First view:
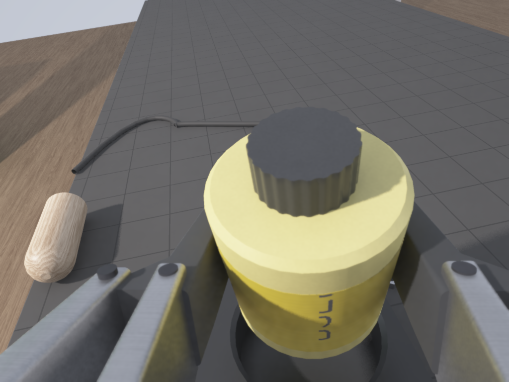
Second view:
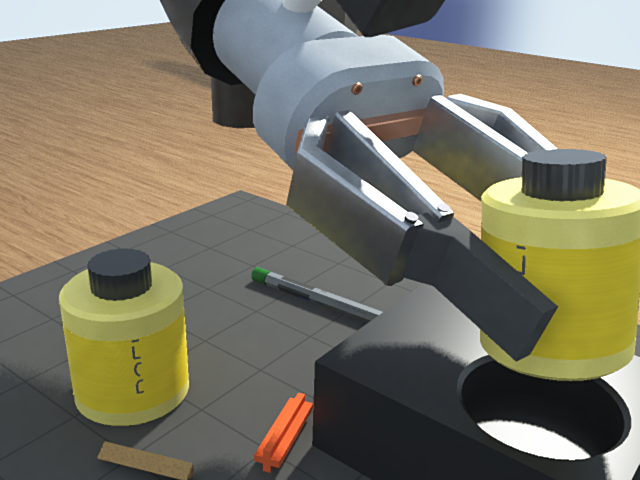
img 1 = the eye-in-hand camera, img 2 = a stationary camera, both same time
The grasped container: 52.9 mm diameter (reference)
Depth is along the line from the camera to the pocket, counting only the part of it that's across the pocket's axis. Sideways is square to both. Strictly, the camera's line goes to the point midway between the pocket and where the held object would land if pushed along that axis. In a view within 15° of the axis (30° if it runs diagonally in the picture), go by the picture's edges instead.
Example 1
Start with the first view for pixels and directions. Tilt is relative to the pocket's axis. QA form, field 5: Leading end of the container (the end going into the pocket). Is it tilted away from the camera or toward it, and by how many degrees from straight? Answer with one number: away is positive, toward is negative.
9.2°
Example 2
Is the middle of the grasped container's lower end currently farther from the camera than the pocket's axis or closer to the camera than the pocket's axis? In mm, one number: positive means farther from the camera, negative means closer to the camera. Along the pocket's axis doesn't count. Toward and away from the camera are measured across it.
1.5
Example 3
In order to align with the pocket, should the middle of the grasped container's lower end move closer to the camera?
yes
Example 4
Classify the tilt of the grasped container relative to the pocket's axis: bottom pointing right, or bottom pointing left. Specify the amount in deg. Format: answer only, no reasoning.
0.3° right
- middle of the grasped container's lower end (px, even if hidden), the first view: (308, 286)
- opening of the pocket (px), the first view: (306, 326)
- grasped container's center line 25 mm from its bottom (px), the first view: (306, 249)
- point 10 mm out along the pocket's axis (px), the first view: (305, 312)
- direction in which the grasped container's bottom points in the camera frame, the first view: [0.13, 0.68, 0.73]
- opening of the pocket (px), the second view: (541, 399)
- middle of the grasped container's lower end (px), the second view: (554, 346)
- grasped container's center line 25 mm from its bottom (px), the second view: (557, 282)
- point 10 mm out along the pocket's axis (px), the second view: (546, 377)
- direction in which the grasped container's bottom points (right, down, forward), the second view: [0.06, 0.95, 0.30]
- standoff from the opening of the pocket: 25.2 mm
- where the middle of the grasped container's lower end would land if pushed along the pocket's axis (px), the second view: (542, 402)
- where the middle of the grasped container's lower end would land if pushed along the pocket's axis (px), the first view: (309, 323)
